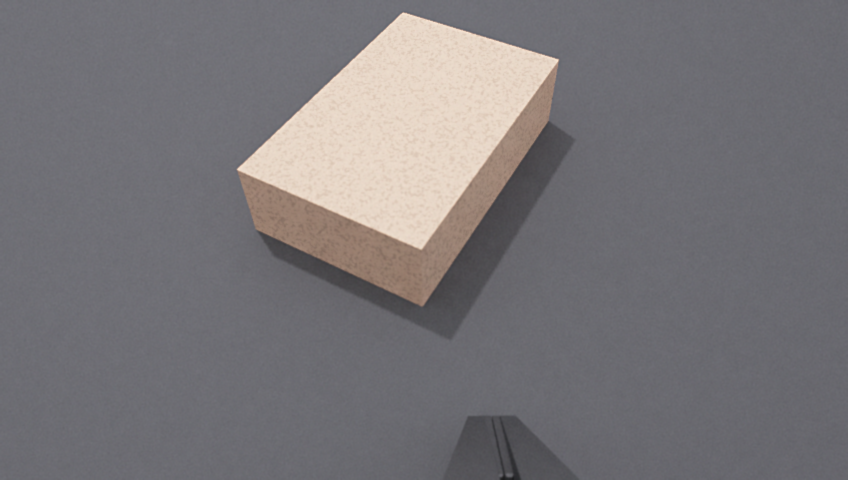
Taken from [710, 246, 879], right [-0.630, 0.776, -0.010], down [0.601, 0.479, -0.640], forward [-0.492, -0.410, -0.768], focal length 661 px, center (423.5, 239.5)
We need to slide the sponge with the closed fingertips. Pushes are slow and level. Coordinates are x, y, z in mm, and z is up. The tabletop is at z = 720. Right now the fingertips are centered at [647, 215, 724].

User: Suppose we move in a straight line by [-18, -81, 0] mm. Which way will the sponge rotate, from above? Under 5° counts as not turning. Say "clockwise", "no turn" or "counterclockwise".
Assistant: clockwise

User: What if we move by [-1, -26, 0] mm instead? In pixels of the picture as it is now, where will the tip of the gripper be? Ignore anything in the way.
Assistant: [411, 365]

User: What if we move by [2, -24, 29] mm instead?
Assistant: [407, 313]

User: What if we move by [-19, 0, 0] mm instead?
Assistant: [533, 372]

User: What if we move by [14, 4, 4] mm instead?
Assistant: [471, 476]

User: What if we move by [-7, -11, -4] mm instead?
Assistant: [471, 389]
